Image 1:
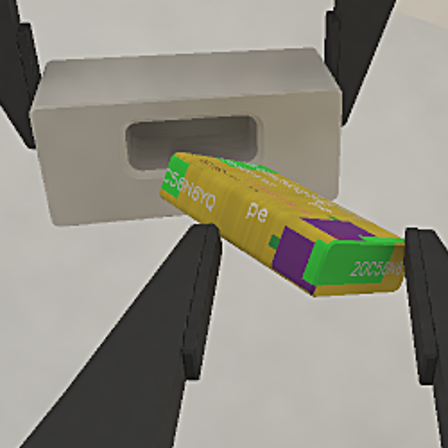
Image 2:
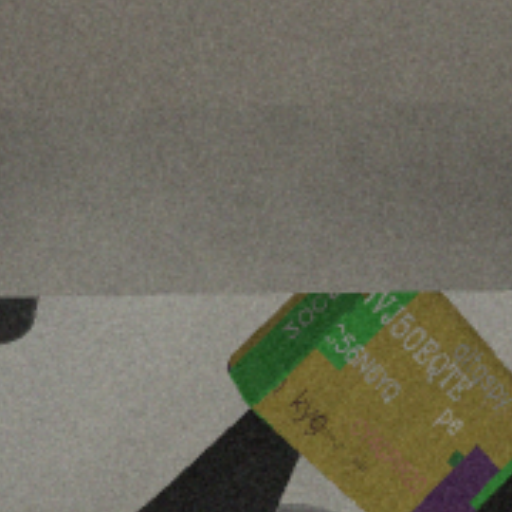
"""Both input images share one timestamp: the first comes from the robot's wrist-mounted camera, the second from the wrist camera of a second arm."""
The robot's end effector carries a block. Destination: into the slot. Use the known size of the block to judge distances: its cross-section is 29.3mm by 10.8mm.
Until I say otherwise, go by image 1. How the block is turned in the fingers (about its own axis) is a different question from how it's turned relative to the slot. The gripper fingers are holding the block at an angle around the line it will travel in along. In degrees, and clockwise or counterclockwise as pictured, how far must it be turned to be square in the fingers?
27 degrees, counterclockwise

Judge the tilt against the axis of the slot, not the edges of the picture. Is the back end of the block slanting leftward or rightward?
It slants rightward.

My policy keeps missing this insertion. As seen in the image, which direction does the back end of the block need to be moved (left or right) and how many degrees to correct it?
Left, 33 degrees

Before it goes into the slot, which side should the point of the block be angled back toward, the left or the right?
It should be angled back toward the right.

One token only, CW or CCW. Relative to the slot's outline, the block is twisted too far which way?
CW

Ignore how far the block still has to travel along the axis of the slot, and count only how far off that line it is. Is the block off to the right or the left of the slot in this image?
The right

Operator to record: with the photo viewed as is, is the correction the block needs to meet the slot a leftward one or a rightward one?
Leftward

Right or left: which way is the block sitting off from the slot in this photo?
right
